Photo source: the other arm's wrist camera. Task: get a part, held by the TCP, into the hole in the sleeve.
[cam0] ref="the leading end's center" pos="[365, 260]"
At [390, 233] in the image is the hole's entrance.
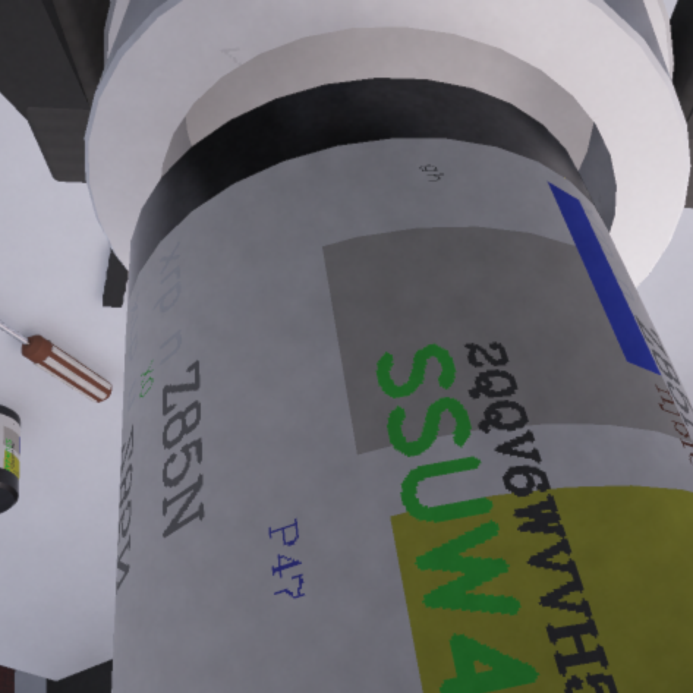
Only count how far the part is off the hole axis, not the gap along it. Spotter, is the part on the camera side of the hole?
Yes

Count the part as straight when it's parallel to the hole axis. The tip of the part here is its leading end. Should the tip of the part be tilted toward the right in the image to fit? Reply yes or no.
yes

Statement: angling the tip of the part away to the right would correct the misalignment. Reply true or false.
true

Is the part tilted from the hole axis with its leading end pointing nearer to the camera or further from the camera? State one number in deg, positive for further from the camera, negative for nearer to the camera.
1.1

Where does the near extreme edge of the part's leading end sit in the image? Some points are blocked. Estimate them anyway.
[364, 87]

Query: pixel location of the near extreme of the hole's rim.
[397, 27]

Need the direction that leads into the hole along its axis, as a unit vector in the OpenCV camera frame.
[-0.01, -0.82, 0.57]

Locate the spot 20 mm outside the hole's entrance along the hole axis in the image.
[388, 422]

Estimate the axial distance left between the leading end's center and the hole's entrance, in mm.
4.0 mm

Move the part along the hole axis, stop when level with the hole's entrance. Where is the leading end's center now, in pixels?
[366, 227]
